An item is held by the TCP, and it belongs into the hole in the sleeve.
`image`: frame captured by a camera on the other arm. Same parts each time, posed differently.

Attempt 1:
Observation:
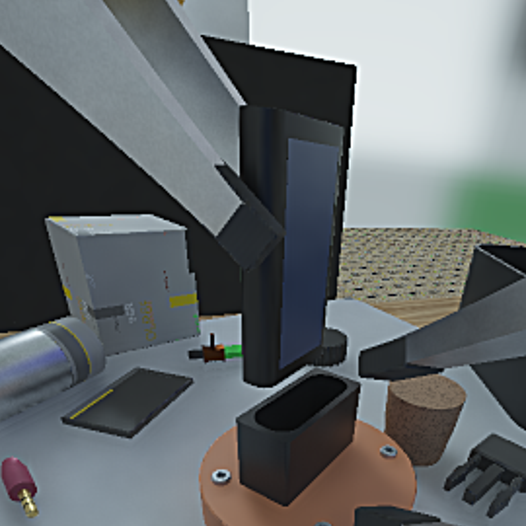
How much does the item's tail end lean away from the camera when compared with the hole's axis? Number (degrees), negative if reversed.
2
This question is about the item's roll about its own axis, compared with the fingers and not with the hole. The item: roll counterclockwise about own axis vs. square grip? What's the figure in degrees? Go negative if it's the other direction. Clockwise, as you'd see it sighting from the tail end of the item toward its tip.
-13
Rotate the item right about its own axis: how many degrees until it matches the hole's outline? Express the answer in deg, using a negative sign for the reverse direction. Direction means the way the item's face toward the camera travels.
-4
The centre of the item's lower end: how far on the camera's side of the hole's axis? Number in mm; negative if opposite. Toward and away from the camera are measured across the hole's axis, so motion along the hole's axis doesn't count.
-5
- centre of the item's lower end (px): (285, 364)

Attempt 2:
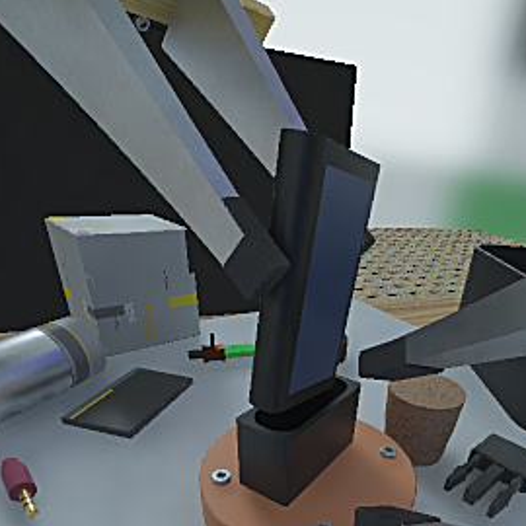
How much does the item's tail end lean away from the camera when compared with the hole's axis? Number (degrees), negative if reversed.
6
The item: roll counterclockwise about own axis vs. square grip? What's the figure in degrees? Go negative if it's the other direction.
-1
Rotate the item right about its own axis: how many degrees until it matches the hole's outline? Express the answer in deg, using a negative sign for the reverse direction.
0
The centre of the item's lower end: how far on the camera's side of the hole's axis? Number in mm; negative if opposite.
5
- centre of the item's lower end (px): (294, 392)

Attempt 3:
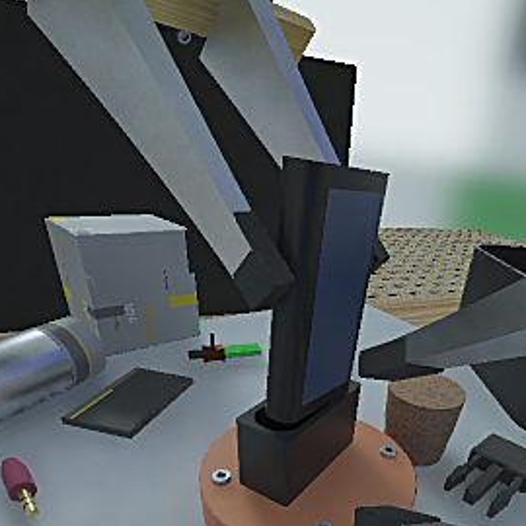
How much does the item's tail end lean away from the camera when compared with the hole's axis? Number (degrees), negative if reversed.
2
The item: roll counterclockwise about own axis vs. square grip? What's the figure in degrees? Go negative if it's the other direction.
3
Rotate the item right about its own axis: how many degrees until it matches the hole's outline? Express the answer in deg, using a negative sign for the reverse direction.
3
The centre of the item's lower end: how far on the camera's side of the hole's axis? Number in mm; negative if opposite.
2
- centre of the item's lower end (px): (310, 398)

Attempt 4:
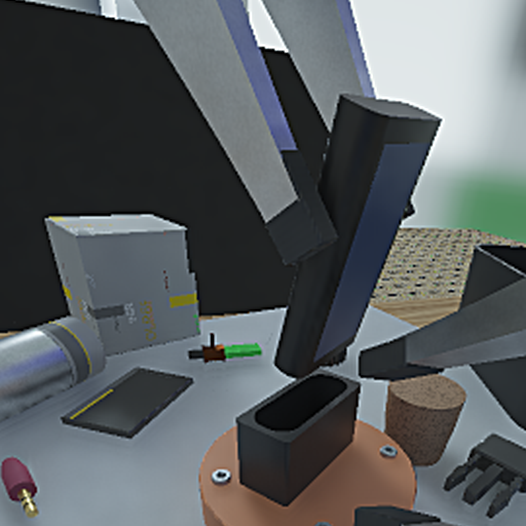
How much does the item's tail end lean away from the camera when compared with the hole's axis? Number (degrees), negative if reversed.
-11
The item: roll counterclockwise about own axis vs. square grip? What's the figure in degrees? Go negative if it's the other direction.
0
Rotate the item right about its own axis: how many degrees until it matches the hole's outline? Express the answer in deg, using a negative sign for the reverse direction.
0
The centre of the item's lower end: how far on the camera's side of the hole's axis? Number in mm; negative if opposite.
-6
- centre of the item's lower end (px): (317, 350)

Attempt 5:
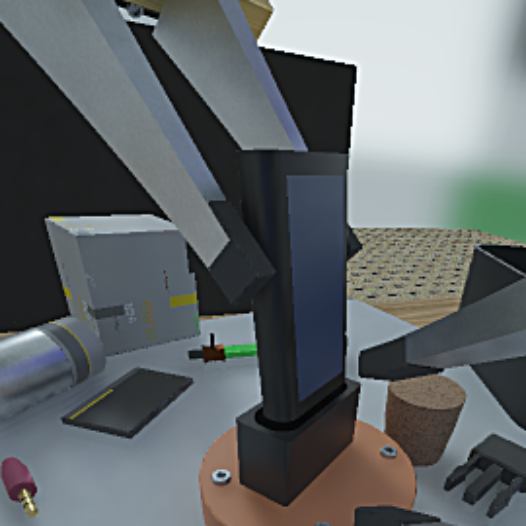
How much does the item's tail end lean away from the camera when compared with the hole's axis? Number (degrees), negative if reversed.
3
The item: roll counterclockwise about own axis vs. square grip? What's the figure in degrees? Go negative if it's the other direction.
0
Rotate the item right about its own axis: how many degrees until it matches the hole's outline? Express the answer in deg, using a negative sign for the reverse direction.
0
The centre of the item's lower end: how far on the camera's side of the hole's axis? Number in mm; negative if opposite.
3
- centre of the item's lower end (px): (307, 395)

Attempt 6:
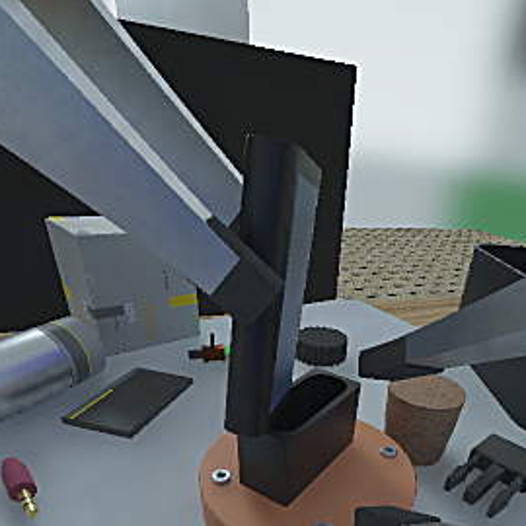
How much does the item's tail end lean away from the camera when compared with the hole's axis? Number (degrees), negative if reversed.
9
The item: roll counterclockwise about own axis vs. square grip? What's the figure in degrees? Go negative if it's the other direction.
-7
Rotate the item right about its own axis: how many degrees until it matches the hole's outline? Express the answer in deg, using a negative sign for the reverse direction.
-22
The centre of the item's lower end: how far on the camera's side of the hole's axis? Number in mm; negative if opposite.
13
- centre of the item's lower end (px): (260, 410)

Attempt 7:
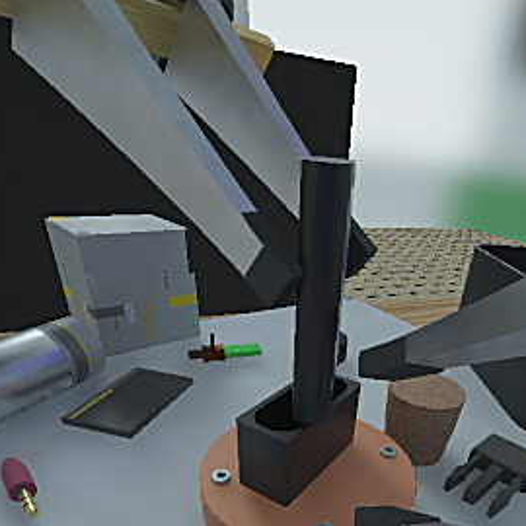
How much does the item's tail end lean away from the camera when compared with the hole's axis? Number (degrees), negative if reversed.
0
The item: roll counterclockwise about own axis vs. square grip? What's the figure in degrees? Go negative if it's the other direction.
26
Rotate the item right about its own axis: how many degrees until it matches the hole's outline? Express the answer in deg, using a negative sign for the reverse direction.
-26
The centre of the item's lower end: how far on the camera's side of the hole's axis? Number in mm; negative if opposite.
-1
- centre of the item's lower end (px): (315, 393)

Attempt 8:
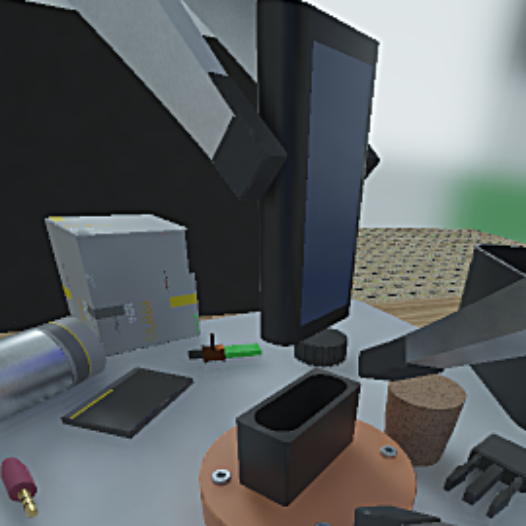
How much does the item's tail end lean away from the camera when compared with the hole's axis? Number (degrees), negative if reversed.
0
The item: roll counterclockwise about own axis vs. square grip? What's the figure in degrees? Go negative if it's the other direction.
0
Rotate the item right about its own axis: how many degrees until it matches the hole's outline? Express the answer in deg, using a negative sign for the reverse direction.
0
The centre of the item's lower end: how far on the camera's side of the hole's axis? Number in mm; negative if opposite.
0
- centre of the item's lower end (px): (308, 324)
